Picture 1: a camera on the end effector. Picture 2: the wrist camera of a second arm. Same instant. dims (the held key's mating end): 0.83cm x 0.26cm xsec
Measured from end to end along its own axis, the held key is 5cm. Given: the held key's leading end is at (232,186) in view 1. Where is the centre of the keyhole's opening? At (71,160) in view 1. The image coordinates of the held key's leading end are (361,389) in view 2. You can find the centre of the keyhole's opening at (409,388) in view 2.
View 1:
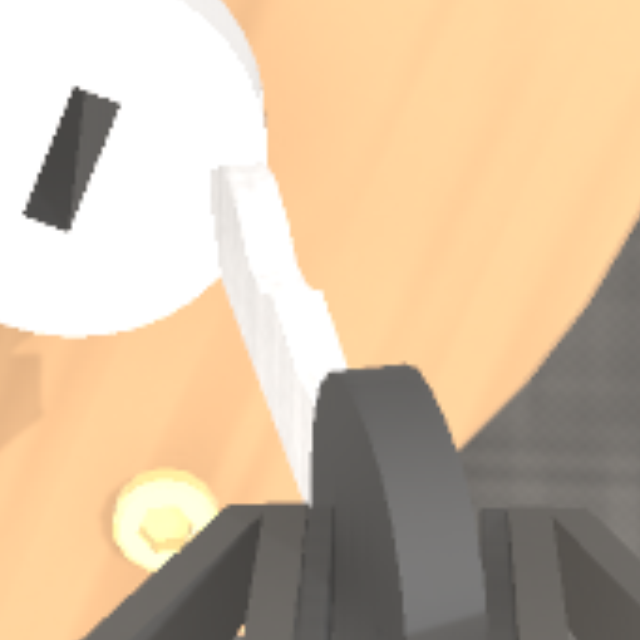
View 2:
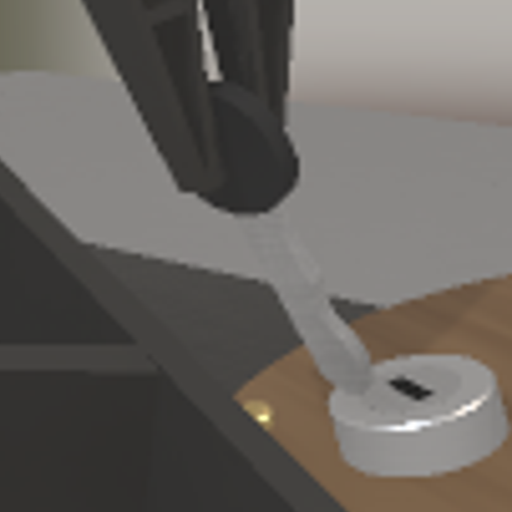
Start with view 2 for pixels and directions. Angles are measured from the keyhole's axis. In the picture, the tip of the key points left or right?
right

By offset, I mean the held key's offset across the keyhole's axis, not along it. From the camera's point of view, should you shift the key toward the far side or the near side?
The far side

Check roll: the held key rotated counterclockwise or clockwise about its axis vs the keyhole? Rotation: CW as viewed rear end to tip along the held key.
counterclockwise

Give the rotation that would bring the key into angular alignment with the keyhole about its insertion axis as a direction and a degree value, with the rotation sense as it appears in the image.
clockwise 23 deg

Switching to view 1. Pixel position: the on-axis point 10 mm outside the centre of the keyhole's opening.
(63,222)

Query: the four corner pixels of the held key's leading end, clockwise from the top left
(210,168), (254,164), (254,203), (210,207)

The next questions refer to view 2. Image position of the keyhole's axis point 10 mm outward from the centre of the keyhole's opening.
(391,324)

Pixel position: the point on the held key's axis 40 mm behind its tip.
(226,147)

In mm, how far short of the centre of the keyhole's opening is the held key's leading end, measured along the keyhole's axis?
4 mm

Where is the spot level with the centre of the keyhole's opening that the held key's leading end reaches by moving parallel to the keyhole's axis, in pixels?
(369,418)

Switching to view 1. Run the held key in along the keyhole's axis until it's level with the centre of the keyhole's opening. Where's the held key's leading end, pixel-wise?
(231,158)
